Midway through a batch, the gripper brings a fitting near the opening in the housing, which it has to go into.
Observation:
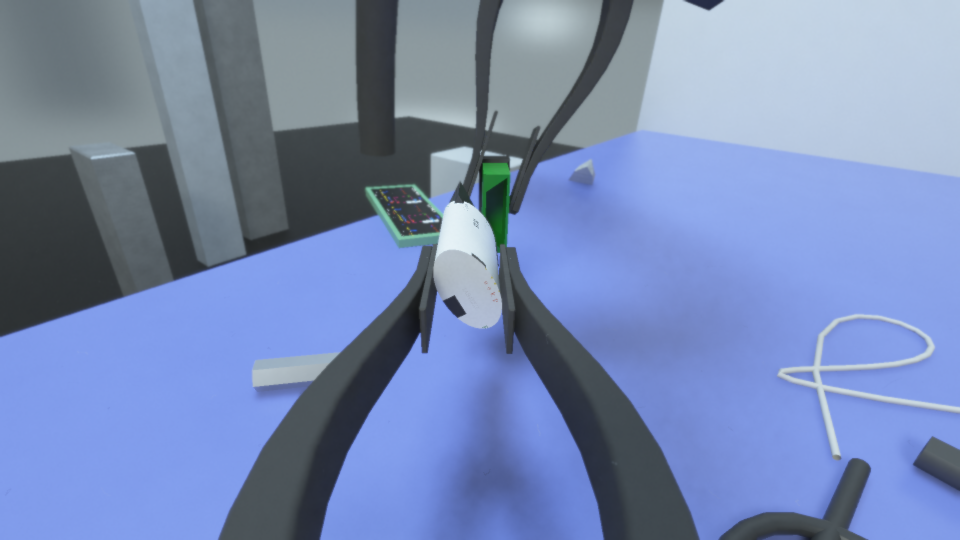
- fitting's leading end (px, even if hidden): [470, 216]
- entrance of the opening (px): [495, 215]
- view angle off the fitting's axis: 20°
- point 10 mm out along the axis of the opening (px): [496, 223]
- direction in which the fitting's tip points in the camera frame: [-0.01, -0.45, 0.89]
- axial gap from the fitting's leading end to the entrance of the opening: 3.2 mm
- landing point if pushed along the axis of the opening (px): [470, 213]
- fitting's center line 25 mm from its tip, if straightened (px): [469, 238]
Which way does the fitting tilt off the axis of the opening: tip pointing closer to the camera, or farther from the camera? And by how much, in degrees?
0°
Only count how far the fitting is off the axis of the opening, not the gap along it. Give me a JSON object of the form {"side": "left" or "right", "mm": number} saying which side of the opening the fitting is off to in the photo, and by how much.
{"side": "left", "mm": 10.9}
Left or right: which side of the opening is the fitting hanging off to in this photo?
left
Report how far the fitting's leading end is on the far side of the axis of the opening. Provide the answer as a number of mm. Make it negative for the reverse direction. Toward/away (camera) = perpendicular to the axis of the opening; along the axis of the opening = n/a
-1.5
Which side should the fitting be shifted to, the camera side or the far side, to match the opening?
The far side, 1.5 mm.
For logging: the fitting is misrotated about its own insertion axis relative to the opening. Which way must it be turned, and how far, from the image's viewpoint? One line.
clockwise 29 degrees
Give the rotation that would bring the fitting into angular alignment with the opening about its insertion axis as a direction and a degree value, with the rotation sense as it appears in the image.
clockwise 29 deg
